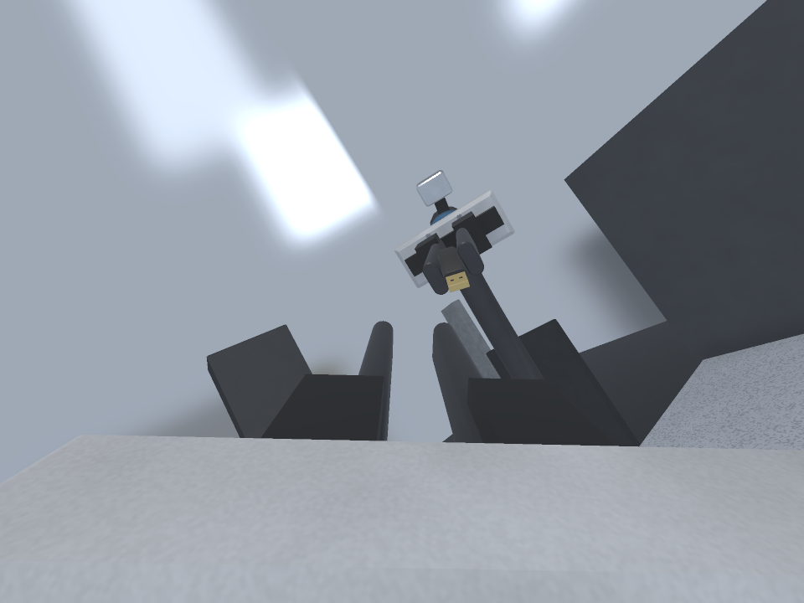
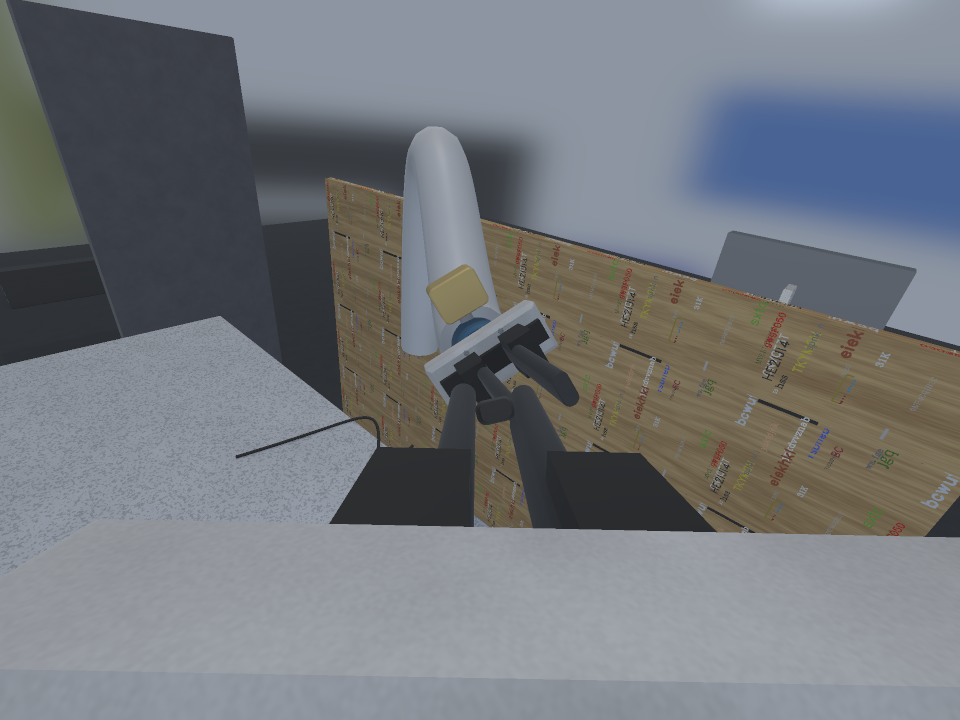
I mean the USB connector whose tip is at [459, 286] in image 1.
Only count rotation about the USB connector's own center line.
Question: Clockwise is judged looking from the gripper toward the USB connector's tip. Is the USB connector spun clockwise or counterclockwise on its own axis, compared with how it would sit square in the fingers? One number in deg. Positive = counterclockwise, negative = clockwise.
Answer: 14.1

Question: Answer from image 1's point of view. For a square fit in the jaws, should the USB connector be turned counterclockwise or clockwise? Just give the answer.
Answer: counterclockwise

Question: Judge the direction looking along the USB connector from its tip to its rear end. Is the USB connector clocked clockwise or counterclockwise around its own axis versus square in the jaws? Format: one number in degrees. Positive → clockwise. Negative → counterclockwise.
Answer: 14.1
